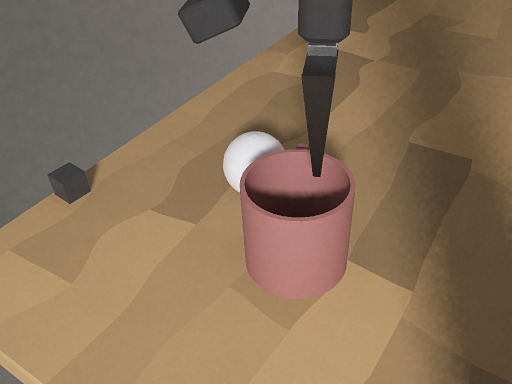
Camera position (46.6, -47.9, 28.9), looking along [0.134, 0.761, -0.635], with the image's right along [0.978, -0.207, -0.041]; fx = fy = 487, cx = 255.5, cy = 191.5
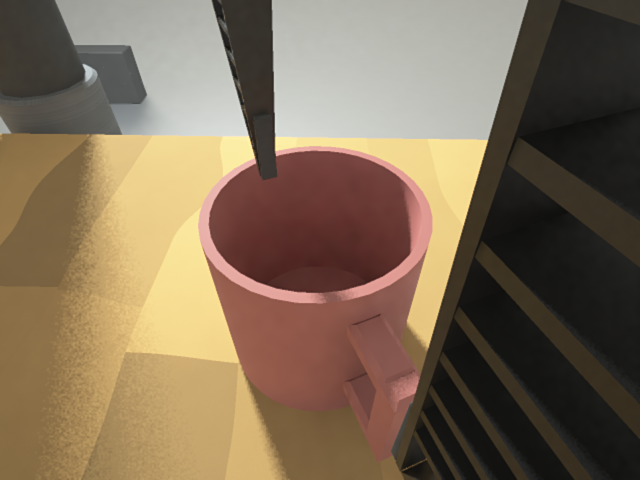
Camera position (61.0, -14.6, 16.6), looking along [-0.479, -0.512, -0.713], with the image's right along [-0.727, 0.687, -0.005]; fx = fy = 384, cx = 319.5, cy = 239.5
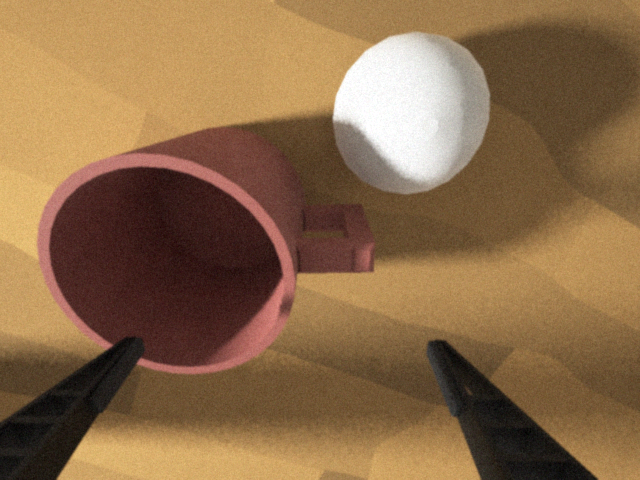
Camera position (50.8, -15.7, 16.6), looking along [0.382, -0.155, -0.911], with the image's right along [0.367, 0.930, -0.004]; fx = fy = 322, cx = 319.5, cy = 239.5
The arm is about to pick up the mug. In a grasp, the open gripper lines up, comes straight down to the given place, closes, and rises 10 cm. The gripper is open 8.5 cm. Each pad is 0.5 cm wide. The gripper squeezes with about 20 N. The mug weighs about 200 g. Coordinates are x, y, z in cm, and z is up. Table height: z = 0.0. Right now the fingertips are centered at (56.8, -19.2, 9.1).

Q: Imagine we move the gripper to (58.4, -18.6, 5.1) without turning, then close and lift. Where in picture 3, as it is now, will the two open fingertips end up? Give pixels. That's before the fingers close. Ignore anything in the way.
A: (224, 300) and (422, 302)

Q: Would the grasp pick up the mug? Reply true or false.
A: true
